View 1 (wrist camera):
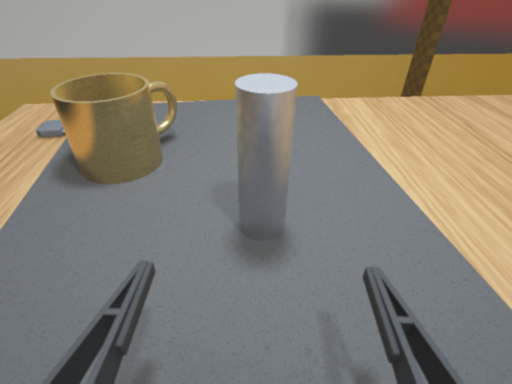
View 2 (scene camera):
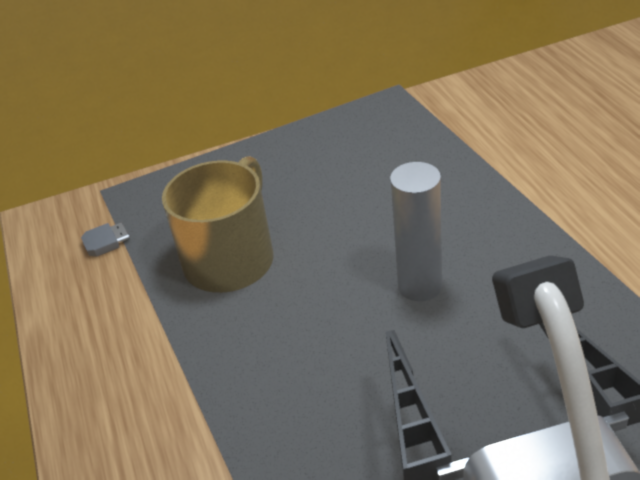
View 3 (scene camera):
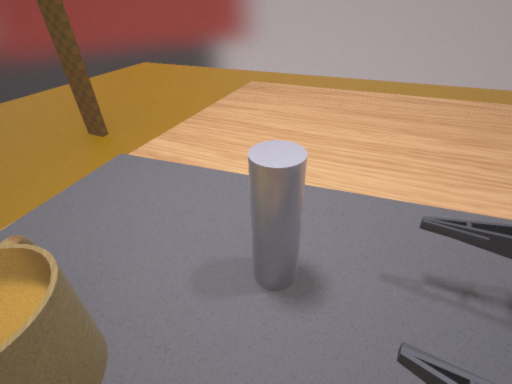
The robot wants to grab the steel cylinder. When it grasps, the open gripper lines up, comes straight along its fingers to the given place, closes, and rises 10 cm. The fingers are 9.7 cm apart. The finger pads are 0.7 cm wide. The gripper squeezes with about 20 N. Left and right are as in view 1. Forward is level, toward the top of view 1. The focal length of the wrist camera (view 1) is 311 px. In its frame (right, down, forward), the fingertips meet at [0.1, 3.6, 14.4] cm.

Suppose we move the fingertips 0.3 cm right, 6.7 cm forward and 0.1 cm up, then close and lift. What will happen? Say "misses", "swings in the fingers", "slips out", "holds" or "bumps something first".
misses

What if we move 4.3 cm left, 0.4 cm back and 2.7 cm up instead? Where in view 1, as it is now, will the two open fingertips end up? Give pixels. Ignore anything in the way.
[33, 228] and [273, 234]

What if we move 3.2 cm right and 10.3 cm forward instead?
[235, 155] and [368, 158]
